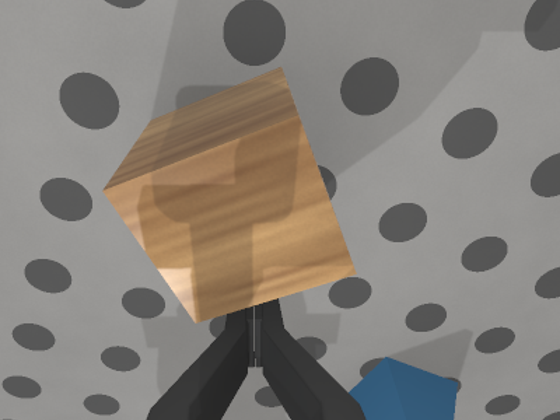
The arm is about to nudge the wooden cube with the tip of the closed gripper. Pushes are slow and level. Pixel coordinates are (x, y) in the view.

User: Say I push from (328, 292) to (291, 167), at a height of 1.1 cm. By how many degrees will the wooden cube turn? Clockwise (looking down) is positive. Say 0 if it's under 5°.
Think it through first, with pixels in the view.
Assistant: In the view, it goes mostly up.
The center of mass is at (240, 187). Projected to the push's height, it's at (241, 169).
The push's line passes right of the center of mass.
Pushing up, right of the center of mass, turns it counterclockwise.
Answer: -17
